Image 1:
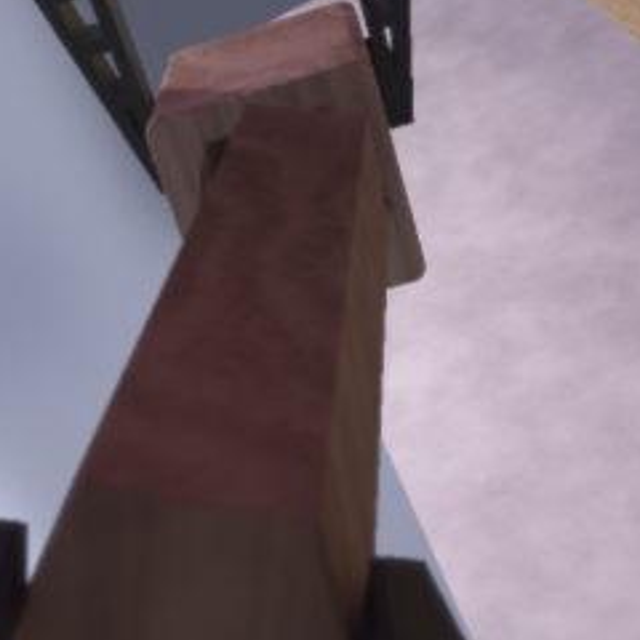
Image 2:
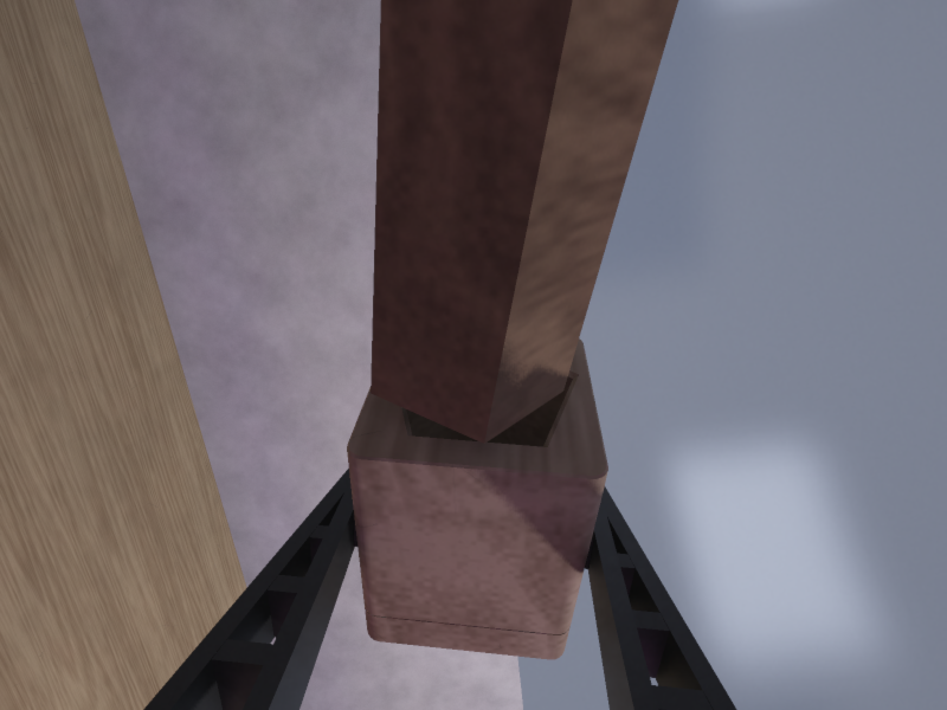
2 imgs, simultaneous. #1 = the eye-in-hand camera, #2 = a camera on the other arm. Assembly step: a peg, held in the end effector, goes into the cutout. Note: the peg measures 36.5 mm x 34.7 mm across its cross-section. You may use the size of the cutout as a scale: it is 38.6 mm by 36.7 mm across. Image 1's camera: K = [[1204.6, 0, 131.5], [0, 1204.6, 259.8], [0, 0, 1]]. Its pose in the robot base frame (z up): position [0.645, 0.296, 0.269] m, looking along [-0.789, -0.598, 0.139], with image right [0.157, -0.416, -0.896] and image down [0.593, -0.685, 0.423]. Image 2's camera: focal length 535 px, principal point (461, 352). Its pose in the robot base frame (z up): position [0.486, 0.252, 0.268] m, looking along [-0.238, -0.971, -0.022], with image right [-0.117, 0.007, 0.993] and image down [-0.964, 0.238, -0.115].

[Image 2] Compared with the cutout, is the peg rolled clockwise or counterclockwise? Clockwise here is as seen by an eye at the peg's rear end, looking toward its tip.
Clockwise

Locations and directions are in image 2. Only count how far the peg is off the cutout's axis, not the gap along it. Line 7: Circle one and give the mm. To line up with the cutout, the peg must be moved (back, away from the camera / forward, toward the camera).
Back, away from the camera, 5 mm

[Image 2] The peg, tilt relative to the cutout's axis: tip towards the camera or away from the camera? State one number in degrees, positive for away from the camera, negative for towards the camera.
3

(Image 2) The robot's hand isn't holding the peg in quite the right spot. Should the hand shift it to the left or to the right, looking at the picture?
It should shift it to the right.

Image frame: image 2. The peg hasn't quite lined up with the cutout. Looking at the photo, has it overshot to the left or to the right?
It has overshot to the left.

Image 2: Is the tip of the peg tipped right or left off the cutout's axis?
Left

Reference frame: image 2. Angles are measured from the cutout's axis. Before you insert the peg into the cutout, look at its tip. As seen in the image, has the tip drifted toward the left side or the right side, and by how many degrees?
The left side, 5 degrees
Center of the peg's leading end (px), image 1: (298, 186)
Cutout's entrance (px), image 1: (287, 203)
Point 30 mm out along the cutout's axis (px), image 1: (289, 263)
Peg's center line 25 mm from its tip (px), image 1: (286, 232)
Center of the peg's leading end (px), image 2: (464, 375)
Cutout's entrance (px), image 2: (482, 385)
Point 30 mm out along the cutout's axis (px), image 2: (491, 248)
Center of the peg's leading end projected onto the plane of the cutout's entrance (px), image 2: (463, 397)
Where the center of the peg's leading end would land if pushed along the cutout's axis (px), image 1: (297, 176)
